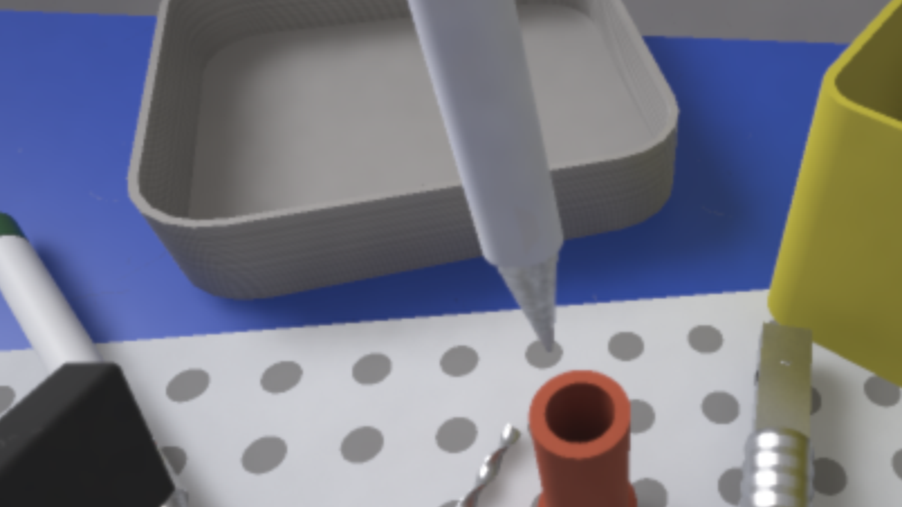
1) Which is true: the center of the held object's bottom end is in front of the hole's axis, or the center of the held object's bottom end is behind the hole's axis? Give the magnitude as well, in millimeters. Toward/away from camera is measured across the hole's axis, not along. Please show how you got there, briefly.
Lower end at [549, 349], hole at [580, 412]
Gap along the axis ≈ 16.8 mm
Pushed straight in, it lands at [556, 404]
Its miss has a component of 10.4 px away from the viewer
Scale that way ≈ 4.85 px/mm
Offset = 10.4 / 4.85 = 2.1 mm
=> Behind, 2.1 mm
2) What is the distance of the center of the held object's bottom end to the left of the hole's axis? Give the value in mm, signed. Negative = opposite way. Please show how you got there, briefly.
Lower end at [549, 349], hole at [580, 412]
Gap along the axis ≈ 16.8 mm
Pushed straight in, it lands at [556, 404]
Its miss has a component of 22.5 px to the left
Scale that way ≈ 5.7 px/mm
Offset = 22.5 / 5.7 = 3.9 mm
=> 3.9
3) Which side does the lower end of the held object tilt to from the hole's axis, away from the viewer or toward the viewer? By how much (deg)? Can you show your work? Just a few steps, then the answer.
If it were straight, the held object would be seen about 36° from end-on
It's seen about 48° from end-on
Its back end leans 48 - 36 = 12° away from the viewer, so its lower end points toward the viewer
=> Toward, 12°
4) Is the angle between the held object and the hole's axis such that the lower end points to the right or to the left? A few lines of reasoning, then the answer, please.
Lower end at [549, 349]
50 mm back along its center line: [471, 35]
If it were straight, that would be at [514, 75]
The difference has a component of 42.8 px to the left
At about 9.26 px/mm, that's 42.8 / 9.26 = 4.6 mm
Its back end leans asin(4.6 / 50) = 5° that way, so its lower end points to the right
=> Right
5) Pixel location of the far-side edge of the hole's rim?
[576, 382]
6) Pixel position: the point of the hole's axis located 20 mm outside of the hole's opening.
[574, 346]
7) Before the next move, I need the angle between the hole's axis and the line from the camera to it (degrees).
31°
